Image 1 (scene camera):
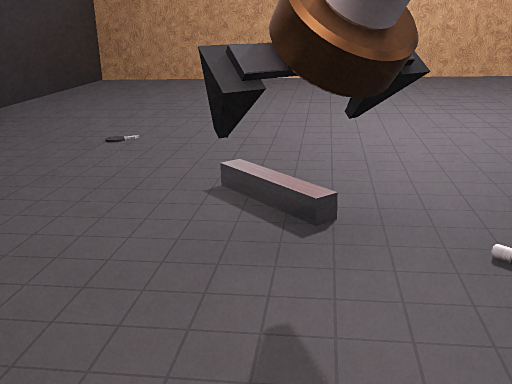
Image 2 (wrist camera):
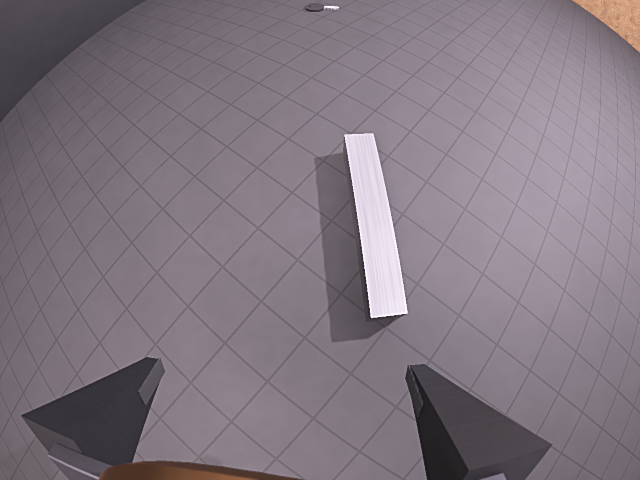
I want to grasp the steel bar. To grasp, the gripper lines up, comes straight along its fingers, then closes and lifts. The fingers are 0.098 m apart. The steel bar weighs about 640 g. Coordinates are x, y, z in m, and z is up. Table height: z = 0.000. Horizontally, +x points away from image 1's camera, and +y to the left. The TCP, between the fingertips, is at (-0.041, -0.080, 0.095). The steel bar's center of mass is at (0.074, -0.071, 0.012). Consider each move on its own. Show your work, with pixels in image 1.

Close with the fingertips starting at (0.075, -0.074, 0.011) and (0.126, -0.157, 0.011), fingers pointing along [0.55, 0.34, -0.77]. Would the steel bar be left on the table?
Open fingertips: (276, 188) and (356, 171)
Their height above the table: 0.011 m
Way in: a finger hits the steel bar at (285, 179).
Answer: Yes

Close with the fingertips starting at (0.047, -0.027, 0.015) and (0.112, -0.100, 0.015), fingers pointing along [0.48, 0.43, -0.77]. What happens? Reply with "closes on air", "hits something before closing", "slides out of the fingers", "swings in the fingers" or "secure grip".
Open fingertips: (223, 195) and (301, 172)
Their height above the table: 0.015 m
Way in: clear.
The fingers overlap it by 0.014 m from their tips.
Width at the pads: 0.024 m
Once gripped, the pads press on it about 5° from head-on.
Weight: about 640 g
Center of mass: (273, 188)
The pads can hold that.
Answer: secure grip

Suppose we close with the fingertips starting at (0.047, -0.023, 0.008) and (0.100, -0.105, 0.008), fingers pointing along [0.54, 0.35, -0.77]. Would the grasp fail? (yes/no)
Open fingertips: (219, 203) and (306, 183)
Their height above the table: 0.008 m
Way in: clear.
The fingers overlap it by 0.024 m from their tips.
Width at the pads: 0.023 m
Once gripped, the pads press on it head-on.
Weight: about 640 g
Center of mass: (273, 188)
The pads can hold that.
Answer: no

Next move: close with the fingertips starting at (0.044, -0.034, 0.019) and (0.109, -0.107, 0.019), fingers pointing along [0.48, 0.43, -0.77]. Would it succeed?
Open fingertips: (230, 192) and (308, 169)
Their height above the table: 0.019 m
Way in: clear.
The fingers overlap it by 0.009 m from their tips.
Width at the pads: 0.024 m
Once gripped, the pads press on it about 5° from head-on.
Weight: about 640 g
Center of mass: (273, 188)
The pads can hold that.
Answer: Yes.

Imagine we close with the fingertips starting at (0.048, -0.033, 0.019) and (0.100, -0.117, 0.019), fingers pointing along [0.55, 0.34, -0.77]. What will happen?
Open fingertips: (230, 190) and (319, 172)
Their height above the table: 0.019 m
Way in: clear.
The fingers overlap it by 0.009 m from their tips.
Width at the pads: 0.024 m
Once gripped, the pads press on it about 5° from head-on.
Weight: about 640 g
Center of mass: (273, 188)
The pads can hold that.
Answer: It's held firmly, and lifts cleanly.

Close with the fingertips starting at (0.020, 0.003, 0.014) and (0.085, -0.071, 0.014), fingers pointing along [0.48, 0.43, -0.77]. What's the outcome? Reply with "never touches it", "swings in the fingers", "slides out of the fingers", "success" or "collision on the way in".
Open fingertips: (186, 208) and (272, 182)
Their height above the table: 0.014 m
Way in: a finger hits the steel bar at (281, 175).
Answer: collision on the way in

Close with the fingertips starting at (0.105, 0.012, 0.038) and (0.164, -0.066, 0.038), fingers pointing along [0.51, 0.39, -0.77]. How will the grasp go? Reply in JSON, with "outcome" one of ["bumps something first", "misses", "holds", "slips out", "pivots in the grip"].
Open fingertips: (186, 154) and (265, 139)
Their height above the table: 0.038 m
Way in: clear.
Between the pads: nothing. They close 0.018 m to the side of it.
Answer: {"outcome": "misses"}

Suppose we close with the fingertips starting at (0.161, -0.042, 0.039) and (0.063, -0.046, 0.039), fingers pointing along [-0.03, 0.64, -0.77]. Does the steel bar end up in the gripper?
Open fingertips: (242, 139) and (245, 164)
Their height above the table: 0.039 m
Way in: clear.
Between the pads: nothing. They close 0.016 m short of it.
Answer: No.
